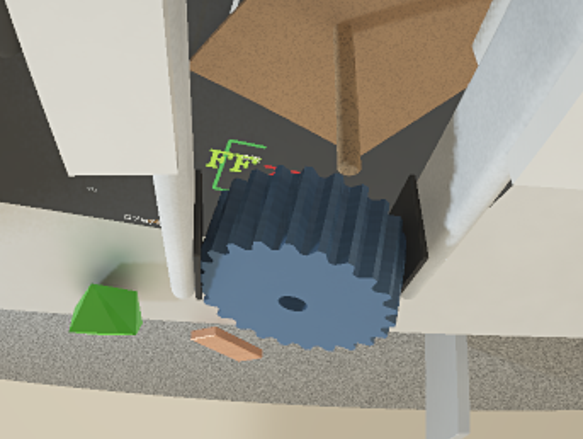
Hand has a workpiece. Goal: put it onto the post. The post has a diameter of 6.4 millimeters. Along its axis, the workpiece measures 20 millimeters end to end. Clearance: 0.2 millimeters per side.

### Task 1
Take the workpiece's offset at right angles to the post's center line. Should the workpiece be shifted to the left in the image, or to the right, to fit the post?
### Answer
It should be shifted to the right.

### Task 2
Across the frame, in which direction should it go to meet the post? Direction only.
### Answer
right

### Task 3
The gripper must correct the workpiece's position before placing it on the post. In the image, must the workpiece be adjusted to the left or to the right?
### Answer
To the right

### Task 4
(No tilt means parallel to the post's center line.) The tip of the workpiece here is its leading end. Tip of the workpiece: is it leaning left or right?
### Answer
Right.

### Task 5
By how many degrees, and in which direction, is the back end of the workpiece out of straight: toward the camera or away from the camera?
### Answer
6°, toward the camera

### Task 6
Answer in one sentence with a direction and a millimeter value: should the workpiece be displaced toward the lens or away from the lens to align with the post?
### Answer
It should be displaced 3.6 mm away from the lens.

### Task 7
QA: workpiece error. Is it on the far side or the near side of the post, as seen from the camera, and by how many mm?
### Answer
Near side, 3.6 mm

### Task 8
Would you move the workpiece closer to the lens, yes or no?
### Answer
No
